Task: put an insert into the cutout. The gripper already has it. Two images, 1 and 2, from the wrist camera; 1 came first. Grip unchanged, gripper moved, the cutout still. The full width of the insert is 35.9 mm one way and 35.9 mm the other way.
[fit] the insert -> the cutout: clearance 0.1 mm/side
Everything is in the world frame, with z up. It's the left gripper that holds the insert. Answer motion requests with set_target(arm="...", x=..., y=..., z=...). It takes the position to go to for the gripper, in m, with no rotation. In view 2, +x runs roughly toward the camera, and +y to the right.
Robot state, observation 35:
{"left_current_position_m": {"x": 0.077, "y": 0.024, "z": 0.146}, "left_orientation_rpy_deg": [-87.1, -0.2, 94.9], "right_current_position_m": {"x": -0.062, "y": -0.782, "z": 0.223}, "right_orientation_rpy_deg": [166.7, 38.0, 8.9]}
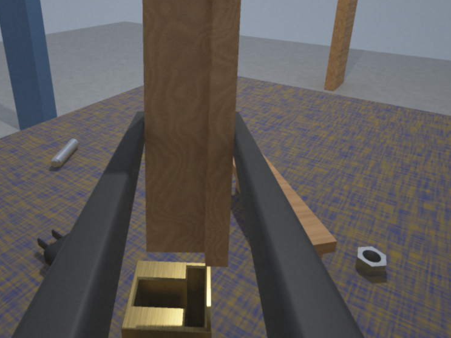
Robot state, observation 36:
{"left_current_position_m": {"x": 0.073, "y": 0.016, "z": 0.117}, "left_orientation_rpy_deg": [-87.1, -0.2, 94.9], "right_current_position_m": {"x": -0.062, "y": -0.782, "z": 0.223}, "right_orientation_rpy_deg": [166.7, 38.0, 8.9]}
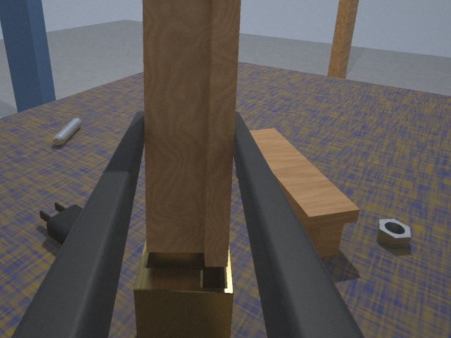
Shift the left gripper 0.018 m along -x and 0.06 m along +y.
set_target(arm="left", x=0.055, y=0.076, z=0.117)

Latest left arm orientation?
[-87.1, -0.2, 94.9]
